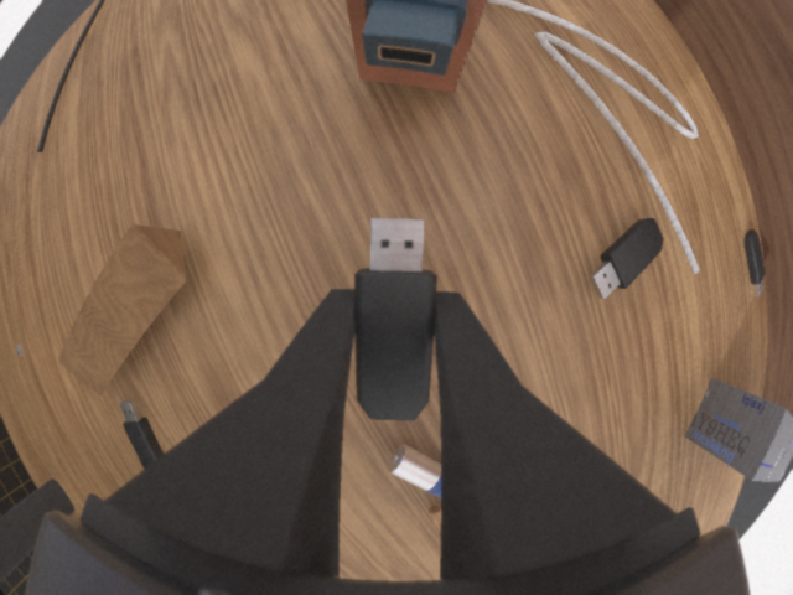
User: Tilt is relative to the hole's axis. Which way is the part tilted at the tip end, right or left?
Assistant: Left
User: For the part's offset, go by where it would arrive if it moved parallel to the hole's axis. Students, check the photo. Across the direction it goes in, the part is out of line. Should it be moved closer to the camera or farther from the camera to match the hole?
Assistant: Closer
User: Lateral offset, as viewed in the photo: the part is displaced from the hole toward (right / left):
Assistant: Right
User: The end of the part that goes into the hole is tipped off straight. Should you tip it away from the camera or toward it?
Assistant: away
